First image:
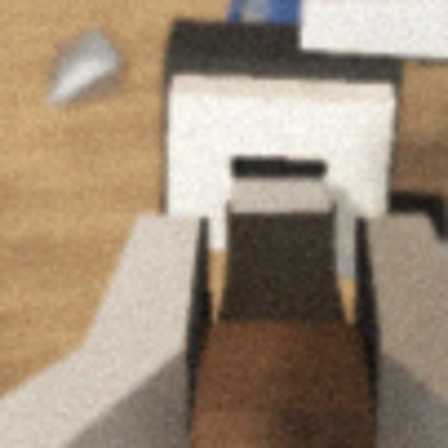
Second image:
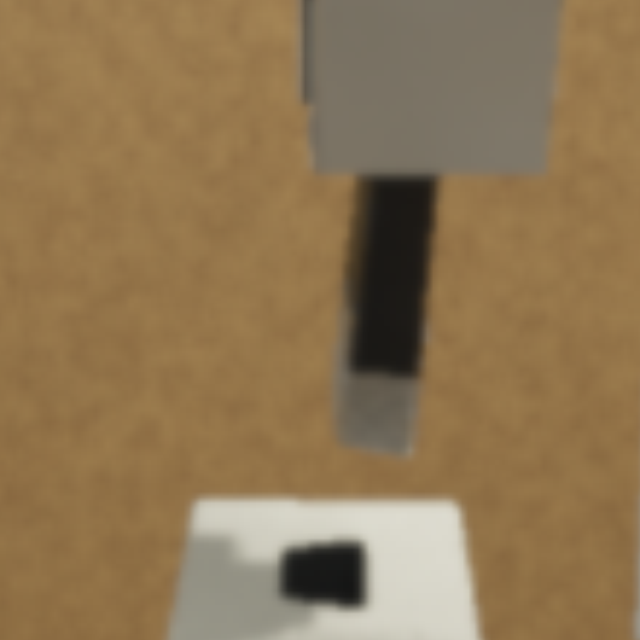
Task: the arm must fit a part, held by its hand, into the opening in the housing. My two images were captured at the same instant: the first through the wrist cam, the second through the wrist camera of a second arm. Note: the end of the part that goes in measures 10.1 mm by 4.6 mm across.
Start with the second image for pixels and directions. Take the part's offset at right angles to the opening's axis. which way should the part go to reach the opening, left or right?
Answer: left
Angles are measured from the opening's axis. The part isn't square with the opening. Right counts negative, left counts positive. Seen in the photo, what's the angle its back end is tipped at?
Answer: -4°
